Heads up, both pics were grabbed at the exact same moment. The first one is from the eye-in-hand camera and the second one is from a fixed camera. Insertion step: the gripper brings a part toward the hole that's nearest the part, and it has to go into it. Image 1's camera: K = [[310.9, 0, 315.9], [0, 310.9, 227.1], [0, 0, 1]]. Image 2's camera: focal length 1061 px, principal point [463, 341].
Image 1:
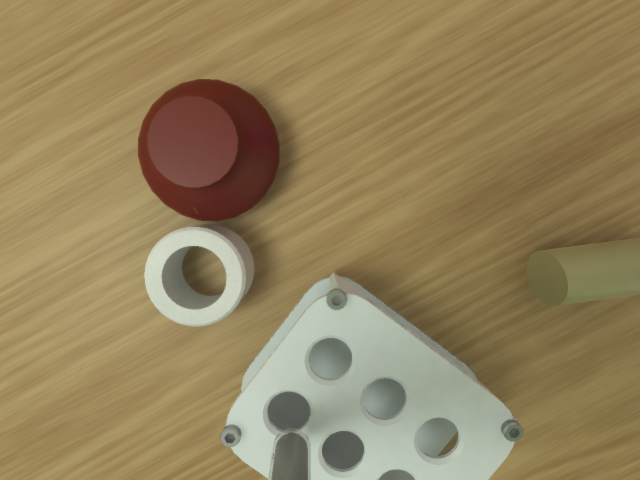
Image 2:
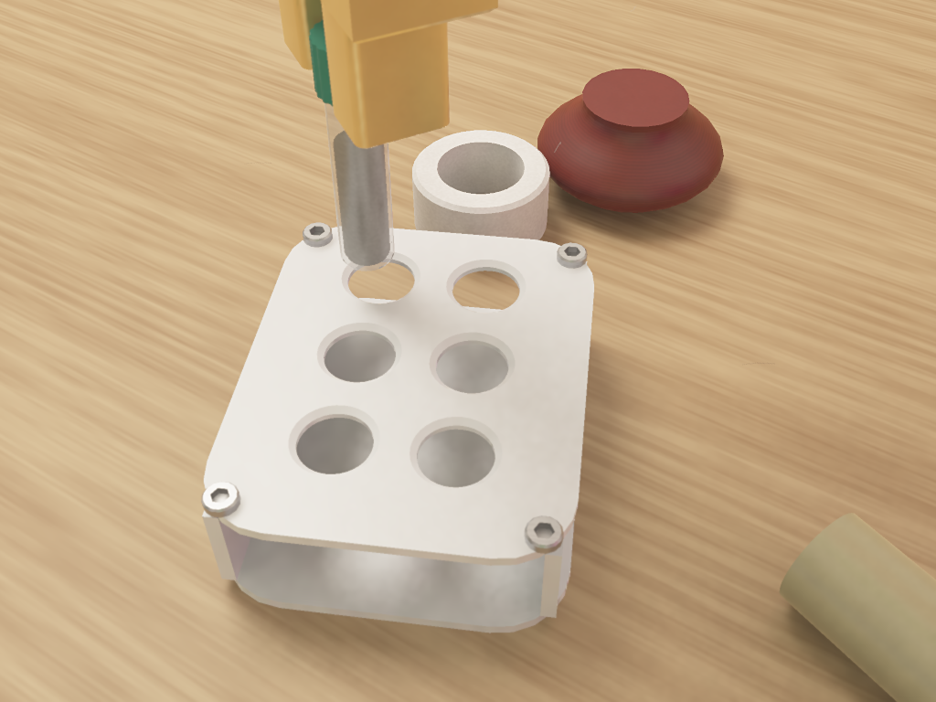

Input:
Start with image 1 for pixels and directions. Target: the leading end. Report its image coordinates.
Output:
[291, 444]
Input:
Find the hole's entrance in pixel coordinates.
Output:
[288, 414]
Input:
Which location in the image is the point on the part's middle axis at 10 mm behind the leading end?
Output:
[290, 471]
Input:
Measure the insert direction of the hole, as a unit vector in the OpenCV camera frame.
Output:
[-0.01, -0.07, 1.00]
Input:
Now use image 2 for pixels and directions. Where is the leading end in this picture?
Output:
[367, 254]
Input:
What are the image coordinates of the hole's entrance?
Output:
[381, 276]
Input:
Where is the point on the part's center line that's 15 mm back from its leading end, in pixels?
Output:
[363, 199]
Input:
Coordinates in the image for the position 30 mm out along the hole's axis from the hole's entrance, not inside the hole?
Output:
[371, 164]
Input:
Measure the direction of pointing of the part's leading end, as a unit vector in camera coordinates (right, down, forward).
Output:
[0.00, 0.69, 0.72]
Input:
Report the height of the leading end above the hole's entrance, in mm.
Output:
9.0
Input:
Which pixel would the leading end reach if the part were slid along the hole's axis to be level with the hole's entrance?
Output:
[370, 286]
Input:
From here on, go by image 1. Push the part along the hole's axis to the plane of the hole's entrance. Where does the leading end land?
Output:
[293, 424]
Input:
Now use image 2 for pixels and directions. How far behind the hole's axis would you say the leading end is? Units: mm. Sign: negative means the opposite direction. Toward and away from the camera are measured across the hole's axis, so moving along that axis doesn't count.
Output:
-2.8
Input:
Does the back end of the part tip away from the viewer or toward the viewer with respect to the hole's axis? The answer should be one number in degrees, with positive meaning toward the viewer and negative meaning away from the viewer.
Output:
1
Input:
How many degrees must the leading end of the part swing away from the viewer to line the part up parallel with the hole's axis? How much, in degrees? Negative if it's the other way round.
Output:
-1
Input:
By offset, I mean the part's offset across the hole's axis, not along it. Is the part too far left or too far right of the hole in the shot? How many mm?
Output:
Left, 2.4 mm
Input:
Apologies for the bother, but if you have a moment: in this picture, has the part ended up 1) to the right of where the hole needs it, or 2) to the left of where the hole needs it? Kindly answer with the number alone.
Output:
2
